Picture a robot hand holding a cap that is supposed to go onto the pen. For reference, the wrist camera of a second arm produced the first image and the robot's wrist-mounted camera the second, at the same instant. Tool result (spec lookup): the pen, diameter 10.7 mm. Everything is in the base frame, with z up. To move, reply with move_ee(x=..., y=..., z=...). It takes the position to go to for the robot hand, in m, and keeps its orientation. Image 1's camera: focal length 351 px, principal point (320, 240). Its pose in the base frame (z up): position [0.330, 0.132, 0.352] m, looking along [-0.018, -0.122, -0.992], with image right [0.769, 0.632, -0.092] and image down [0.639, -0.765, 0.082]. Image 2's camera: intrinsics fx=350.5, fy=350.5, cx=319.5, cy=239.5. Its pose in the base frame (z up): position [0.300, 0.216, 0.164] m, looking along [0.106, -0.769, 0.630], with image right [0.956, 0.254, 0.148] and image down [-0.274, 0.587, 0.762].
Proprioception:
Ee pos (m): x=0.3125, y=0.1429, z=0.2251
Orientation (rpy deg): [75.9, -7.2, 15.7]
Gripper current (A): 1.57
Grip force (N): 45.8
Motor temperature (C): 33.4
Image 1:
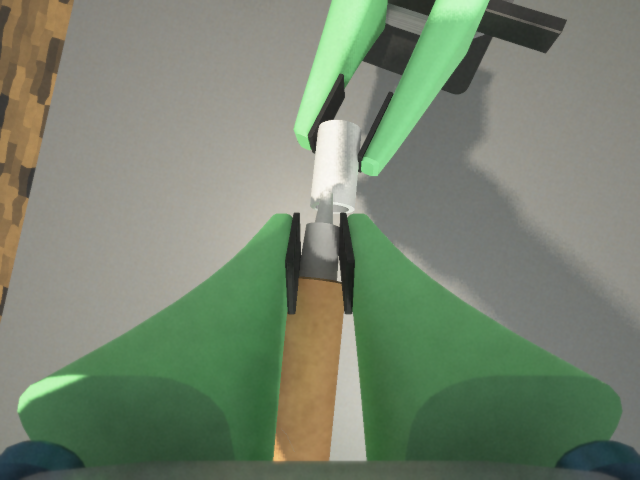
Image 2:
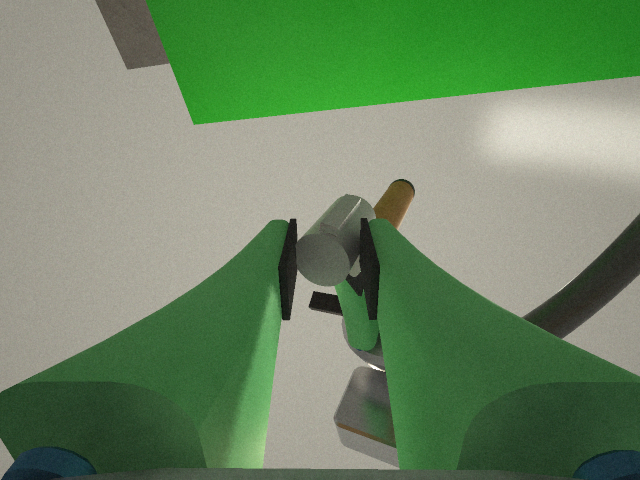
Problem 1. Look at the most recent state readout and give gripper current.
1.57 A

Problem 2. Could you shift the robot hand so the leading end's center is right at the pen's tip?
move_ee(x=0.3097, y=0.1460, z=0.2466)
